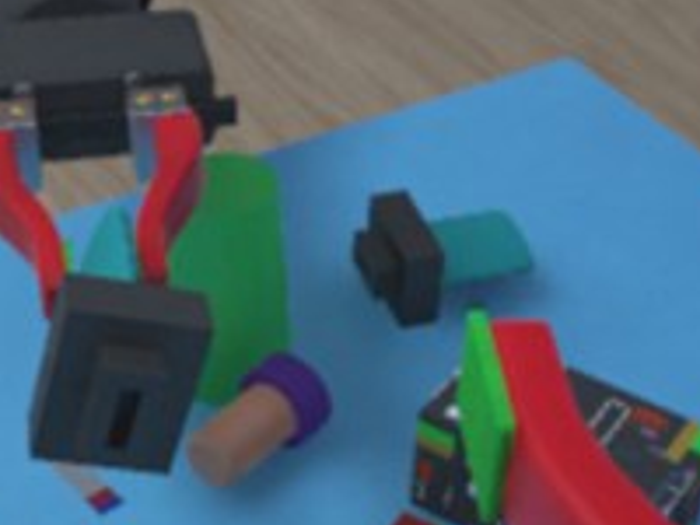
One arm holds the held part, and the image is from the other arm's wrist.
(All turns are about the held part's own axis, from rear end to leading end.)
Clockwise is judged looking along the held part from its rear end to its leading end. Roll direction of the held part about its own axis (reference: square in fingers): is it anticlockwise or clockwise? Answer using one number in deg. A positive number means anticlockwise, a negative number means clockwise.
17
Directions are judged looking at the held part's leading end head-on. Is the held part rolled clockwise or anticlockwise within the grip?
Clockwise
